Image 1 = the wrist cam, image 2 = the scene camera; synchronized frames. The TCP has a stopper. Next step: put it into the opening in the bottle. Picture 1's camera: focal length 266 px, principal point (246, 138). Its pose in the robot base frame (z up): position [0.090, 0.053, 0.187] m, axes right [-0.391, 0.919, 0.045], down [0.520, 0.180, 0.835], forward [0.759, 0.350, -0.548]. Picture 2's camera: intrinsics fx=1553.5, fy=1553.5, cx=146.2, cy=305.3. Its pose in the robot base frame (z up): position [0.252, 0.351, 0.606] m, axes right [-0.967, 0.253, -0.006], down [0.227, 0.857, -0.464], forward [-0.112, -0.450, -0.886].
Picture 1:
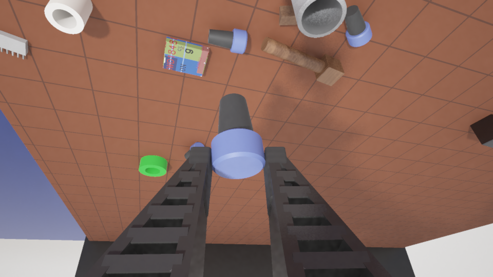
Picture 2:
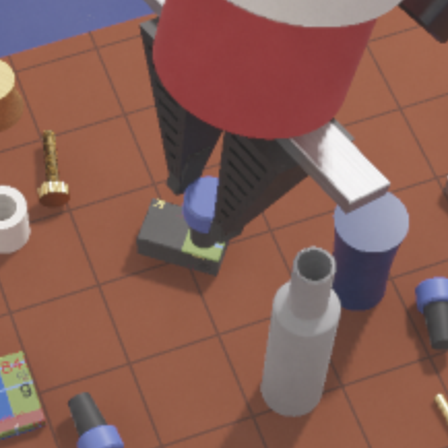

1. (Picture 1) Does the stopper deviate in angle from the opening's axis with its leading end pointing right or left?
left
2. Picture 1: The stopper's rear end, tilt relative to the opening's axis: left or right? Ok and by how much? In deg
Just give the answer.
3.1° right
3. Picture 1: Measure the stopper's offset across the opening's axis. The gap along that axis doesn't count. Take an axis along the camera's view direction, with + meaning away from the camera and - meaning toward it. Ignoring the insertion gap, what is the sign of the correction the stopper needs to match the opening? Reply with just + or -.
-
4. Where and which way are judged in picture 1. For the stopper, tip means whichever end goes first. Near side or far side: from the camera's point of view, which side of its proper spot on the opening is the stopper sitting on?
Far side
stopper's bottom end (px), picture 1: (233, 102)
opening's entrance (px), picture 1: (321, 17)
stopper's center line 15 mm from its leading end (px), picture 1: (235, 134)
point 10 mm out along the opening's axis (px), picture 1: (328, 36)
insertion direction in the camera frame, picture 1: [-0.05, -0.84, 0.55]
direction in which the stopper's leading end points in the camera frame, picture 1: [-0.10, -0.83, 0.55]
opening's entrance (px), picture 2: (314, 265)
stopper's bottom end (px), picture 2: (204, 236)
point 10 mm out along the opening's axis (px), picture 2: (316, 251)
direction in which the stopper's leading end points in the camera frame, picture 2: [-0.03, 0.43, 0.90]
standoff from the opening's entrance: 10.2 mm
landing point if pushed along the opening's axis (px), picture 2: (203, 250)
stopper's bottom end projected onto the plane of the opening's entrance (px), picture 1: (232, 83)
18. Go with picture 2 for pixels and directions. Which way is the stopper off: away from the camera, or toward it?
away
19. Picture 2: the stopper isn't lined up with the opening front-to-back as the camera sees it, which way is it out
back, away from the camera
